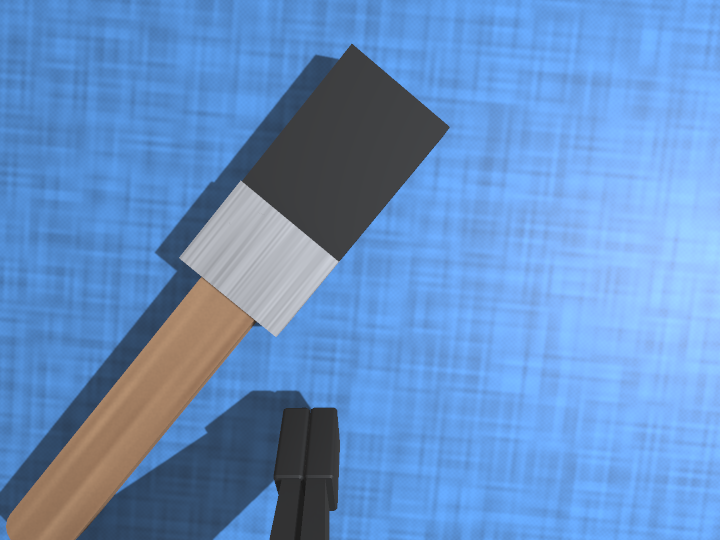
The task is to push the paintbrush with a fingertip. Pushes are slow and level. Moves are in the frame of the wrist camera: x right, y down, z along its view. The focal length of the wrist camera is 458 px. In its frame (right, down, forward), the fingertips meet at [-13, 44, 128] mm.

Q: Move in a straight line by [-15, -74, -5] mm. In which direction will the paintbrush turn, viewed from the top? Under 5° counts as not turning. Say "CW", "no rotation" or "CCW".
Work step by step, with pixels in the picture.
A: The push goes from [313, 426] to [254, 158].
In the picture, it goes mostly up.
The center of mass is at [233, 296].
The push's line passes right of the center of mass.
Pushing up, right of the center of mass, turns it counterclockwise.
Answer: CCW

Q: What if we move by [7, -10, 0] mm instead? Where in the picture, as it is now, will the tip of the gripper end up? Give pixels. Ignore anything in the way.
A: [338, 391]
